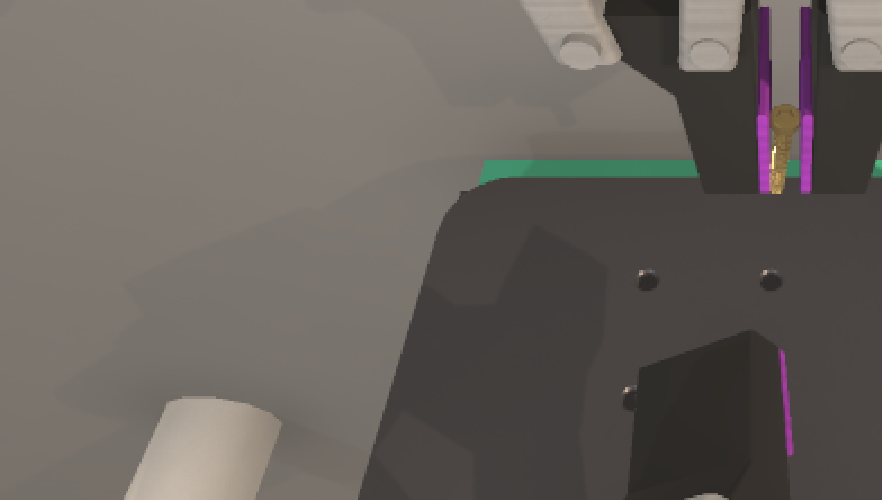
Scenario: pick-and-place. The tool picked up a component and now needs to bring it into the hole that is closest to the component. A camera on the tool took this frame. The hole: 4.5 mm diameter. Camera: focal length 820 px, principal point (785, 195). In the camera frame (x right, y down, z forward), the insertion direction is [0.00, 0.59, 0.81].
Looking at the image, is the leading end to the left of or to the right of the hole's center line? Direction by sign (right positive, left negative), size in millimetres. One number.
1
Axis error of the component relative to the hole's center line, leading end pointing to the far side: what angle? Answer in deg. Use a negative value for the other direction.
9
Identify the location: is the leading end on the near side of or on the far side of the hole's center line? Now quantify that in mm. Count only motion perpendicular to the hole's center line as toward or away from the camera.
2 mm to the near side
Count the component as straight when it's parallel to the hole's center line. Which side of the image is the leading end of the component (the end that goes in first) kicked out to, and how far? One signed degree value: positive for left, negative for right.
4°
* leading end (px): (775, 187)
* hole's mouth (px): (771, 280)
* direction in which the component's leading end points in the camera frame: [-0.08, 0.45, 0.89]
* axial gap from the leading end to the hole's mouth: 36 mm
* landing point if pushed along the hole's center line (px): (777, 288)
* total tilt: 10°
